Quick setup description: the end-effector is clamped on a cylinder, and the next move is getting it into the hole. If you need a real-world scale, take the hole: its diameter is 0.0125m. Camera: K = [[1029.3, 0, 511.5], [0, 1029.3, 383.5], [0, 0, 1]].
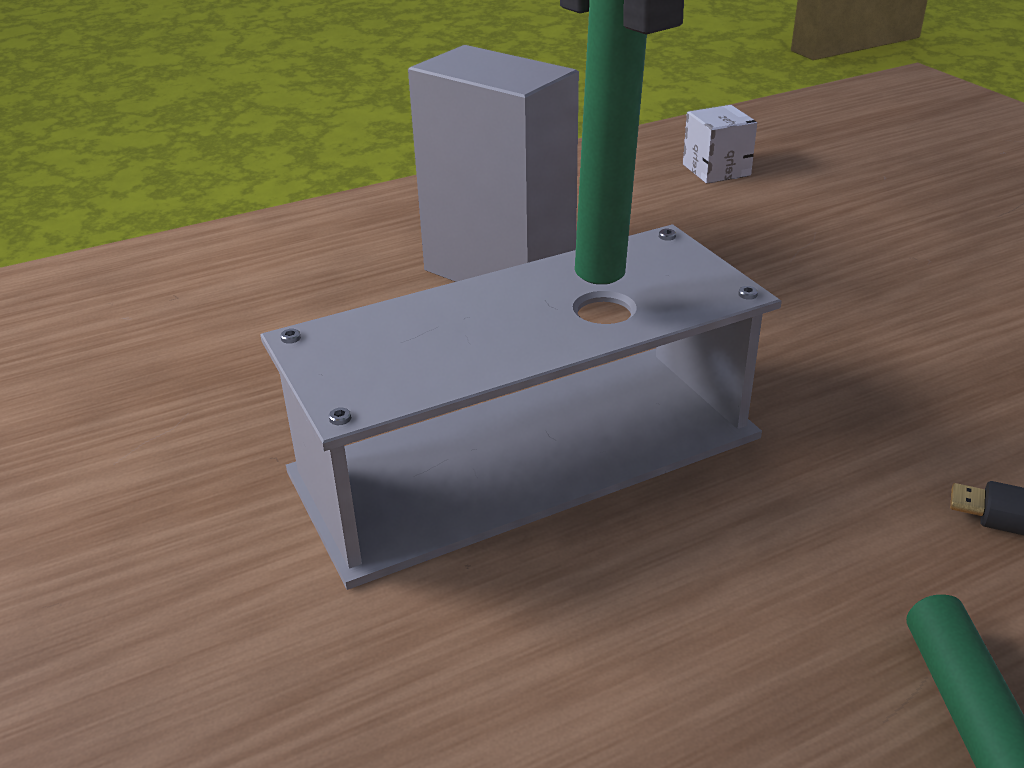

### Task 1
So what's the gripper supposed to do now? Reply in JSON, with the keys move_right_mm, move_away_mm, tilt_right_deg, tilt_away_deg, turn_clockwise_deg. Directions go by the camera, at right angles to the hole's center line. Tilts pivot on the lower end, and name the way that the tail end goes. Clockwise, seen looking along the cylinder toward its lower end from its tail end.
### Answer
{"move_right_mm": 1.3, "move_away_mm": 0.8, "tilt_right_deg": -2, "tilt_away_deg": 2, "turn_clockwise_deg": 0}

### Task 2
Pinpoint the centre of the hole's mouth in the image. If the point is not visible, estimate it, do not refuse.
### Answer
[604, 307]

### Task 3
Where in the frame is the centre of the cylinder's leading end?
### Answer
[599, 273]

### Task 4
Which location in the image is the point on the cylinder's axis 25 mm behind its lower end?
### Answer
[607, 170]

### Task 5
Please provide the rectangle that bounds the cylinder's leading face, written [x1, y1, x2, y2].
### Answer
[578, 262, 620, 284]

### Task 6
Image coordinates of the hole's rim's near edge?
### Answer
[604, 321]

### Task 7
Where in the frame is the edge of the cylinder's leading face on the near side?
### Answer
[599, 284]

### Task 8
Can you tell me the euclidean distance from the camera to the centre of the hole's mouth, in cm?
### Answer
23.8 cm

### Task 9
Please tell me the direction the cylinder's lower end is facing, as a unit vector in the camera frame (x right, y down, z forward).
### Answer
[-0.01, 0.79, 0.61]

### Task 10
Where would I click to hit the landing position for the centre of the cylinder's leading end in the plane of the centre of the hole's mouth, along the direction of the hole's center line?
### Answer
[598, 308]
